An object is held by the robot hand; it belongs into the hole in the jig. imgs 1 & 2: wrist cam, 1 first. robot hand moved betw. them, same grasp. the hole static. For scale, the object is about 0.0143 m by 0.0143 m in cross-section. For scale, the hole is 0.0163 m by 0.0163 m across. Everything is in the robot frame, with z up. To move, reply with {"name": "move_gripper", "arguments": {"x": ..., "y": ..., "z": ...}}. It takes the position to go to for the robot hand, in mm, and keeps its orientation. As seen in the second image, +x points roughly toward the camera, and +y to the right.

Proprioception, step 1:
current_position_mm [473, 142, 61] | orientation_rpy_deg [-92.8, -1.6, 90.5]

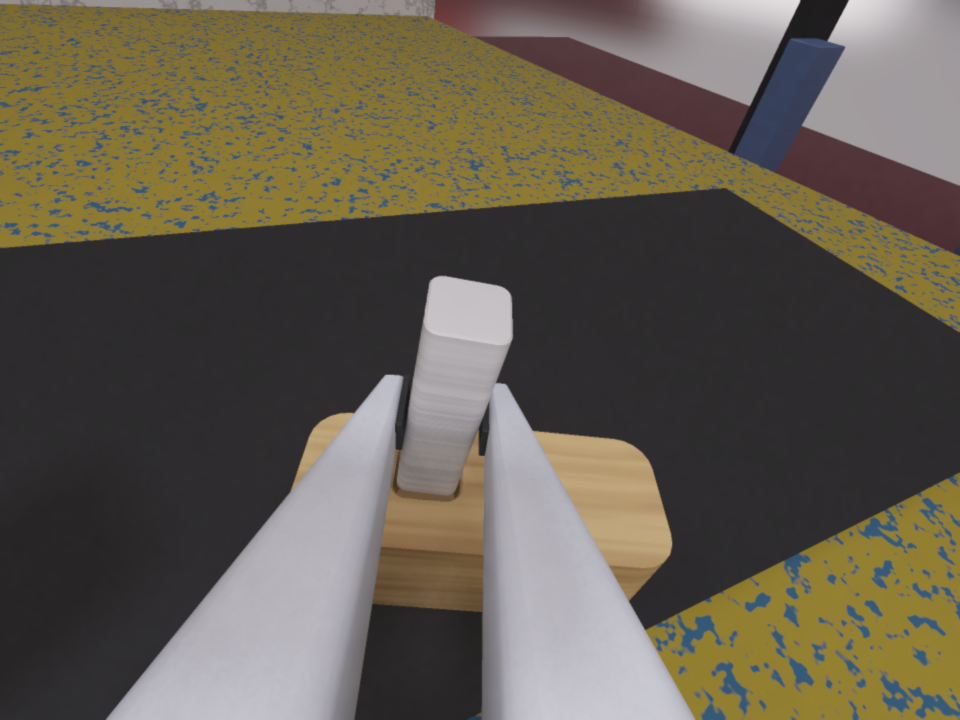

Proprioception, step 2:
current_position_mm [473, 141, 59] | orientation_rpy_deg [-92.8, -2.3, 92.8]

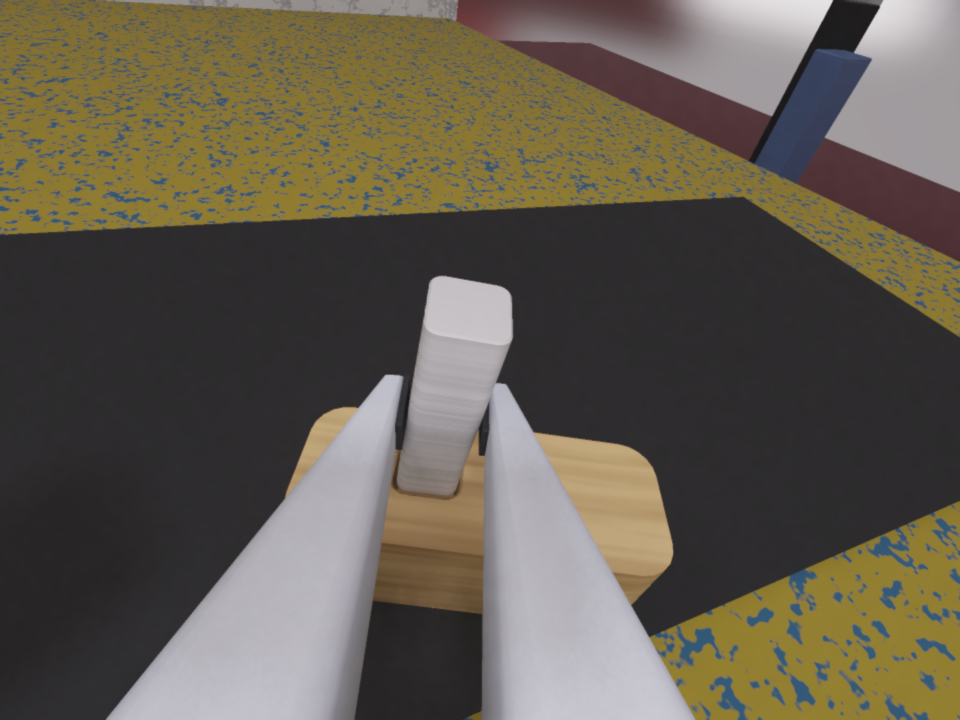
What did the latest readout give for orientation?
[-92.8, -2.3, 92.8]

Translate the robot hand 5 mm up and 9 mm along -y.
{"name": "move_gripper", "arguments": {"x": 473, "y": 132, "z": 64}}

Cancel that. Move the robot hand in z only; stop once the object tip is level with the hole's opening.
{"name": "move_gripper", "arguments": {"x": 473, "y": 141, "z": 58}}
